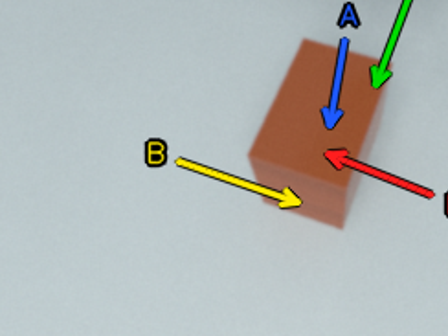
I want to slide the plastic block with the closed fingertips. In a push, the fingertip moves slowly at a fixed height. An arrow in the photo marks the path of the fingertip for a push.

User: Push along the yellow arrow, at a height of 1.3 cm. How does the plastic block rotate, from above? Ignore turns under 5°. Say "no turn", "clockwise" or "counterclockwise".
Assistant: counterclockwise
